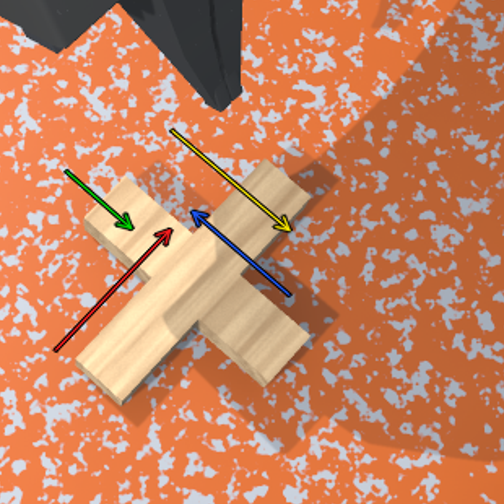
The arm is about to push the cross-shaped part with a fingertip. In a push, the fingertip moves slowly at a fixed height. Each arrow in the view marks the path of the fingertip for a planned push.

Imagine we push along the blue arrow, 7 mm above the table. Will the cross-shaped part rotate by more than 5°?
Yes.
